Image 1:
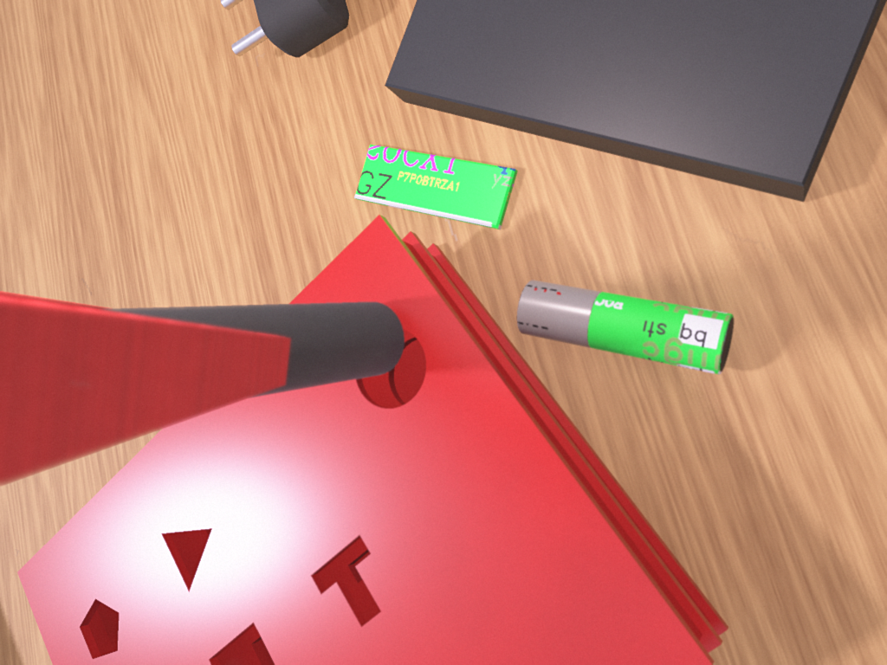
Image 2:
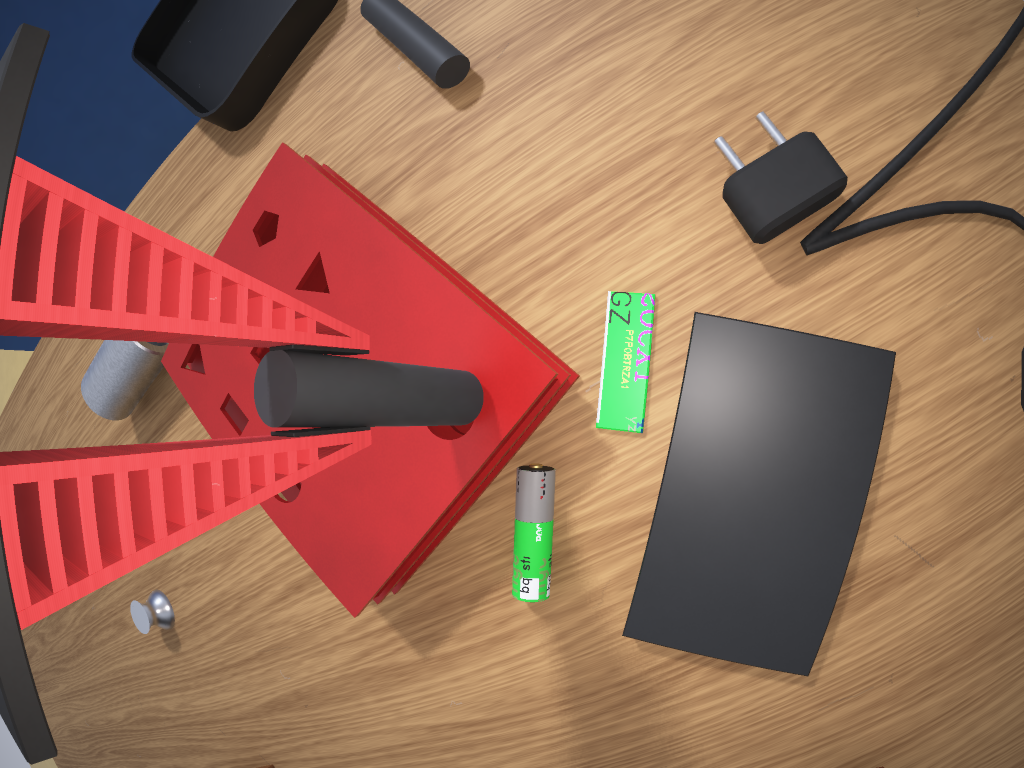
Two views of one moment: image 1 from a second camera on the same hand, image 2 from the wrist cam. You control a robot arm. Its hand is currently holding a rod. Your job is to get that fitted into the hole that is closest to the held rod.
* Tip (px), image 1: x=373, y=338
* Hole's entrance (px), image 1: x=389, y=367
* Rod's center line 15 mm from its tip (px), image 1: x=334, y=342
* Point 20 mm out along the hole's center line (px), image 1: x=344, y=359
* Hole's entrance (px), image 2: x=448, y=410
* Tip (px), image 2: x=460, y=397
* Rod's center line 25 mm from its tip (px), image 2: x=409, y=395
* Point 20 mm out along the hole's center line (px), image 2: x=418, y=412
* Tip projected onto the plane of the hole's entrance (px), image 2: x=464, y=397
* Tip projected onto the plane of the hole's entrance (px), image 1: x=380, y=340
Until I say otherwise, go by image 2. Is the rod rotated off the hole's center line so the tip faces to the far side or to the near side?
Near side
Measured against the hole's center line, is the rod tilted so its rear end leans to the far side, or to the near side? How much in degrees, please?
Far side, 10.9°
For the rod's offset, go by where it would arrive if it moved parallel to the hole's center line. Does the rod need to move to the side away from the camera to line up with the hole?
Yes
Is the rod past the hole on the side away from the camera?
No
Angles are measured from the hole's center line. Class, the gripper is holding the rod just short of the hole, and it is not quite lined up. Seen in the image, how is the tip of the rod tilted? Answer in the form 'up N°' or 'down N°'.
down 3.1°
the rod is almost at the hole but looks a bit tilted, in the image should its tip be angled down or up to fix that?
its tip should be angled up.
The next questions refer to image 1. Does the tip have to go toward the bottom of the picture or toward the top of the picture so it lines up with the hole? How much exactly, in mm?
Down, 6.0 mm
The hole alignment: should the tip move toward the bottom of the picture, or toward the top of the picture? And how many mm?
Down, 6.0 mm
